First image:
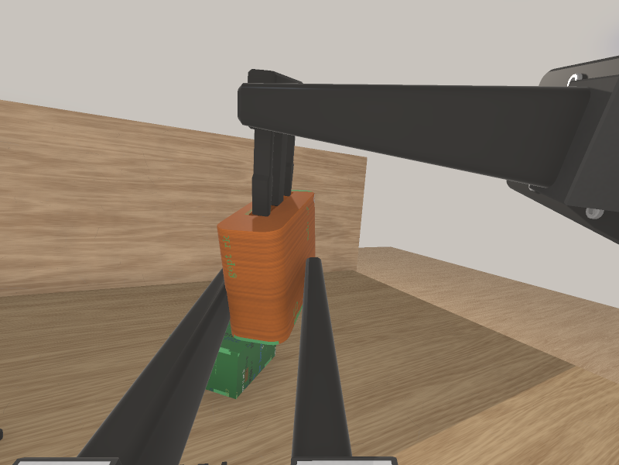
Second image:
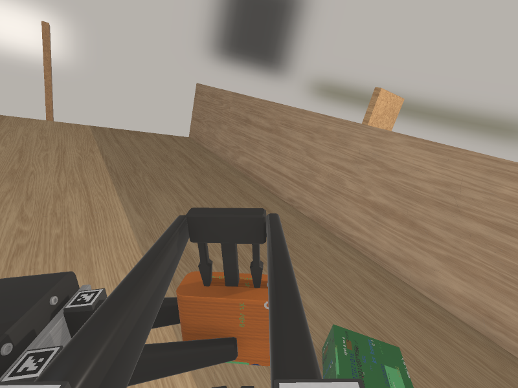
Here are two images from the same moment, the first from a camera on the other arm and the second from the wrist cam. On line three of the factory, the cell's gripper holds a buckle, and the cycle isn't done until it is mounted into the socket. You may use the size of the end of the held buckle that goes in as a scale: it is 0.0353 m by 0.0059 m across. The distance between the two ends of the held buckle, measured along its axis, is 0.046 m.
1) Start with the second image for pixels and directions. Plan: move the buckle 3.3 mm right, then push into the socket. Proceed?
Not yet. Swing the buckle's rear end 7° to the far side, pivoting on its leading end. Then make that move, and slide it straight in.
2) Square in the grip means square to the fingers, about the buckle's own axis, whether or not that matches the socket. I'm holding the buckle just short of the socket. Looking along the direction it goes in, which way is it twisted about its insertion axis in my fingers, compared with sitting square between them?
Clockwise
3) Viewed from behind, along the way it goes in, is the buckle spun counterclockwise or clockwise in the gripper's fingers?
clockwise
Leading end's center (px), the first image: (273, 203)
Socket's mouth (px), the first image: (273, 202)
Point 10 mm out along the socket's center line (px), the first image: (272, 178)
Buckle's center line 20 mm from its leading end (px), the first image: (276, 152)
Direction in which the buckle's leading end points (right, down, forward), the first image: [-0.10, 0.92, 0.39]
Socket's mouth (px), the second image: (238, 283)
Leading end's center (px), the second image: (232, 283)
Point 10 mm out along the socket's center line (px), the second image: (237, 267)
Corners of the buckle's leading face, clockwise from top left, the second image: (206, 278), (261, 280), (260, 288), (203, 286)
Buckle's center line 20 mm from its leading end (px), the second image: (229, 254)
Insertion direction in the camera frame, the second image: [0.01, 0.96, 0.29]
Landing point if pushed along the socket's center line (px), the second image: (232, 284)
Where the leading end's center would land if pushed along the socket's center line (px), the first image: (273, 204)
